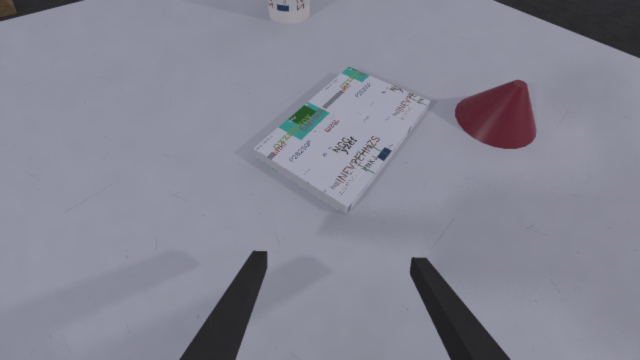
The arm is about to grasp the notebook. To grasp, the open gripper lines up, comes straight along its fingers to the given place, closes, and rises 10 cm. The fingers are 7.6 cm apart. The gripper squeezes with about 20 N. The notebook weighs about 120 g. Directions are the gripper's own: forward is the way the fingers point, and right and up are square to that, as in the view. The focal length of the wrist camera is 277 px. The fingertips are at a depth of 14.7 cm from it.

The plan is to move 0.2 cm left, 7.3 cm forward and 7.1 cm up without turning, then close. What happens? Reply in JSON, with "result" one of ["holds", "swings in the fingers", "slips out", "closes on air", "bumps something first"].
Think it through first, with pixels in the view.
Open fingertips: (284, 115) and (389, 119)
Their height above the table: 4.0 cm
Way in: clear.
Between the pads: nothing. They close 3.1 cm to the side of it.
Answer: {"result": "closes on air"}
